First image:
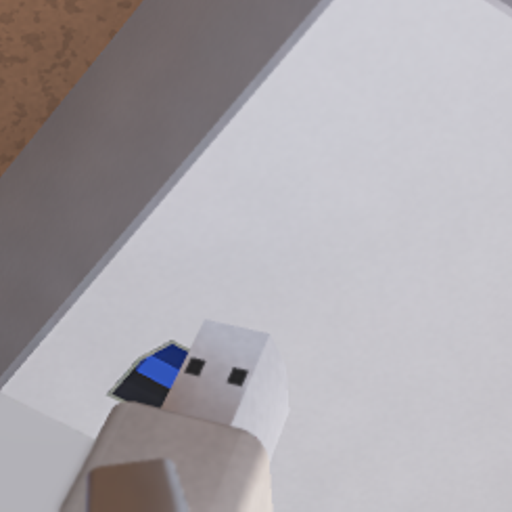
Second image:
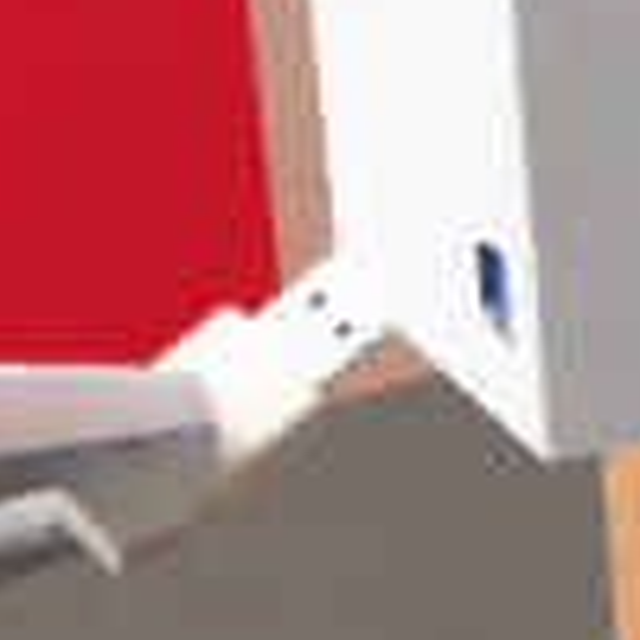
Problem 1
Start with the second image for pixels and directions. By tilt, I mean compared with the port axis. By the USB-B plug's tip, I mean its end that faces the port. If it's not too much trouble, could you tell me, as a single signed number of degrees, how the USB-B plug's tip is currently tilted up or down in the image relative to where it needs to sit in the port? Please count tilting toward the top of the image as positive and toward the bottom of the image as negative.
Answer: +27°

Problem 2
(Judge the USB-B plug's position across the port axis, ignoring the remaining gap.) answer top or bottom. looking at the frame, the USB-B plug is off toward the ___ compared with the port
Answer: top

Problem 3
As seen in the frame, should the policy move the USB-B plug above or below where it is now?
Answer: Below

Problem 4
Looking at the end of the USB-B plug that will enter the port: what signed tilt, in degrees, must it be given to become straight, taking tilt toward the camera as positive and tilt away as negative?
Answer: 6°

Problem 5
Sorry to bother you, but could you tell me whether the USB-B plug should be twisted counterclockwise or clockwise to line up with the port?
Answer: Clockwise

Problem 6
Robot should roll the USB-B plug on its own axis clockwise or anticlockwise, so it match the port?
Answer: clockwise

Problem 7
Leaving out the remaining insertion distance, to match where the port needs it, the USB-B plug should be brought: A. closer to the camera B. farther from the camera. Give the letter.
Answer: A
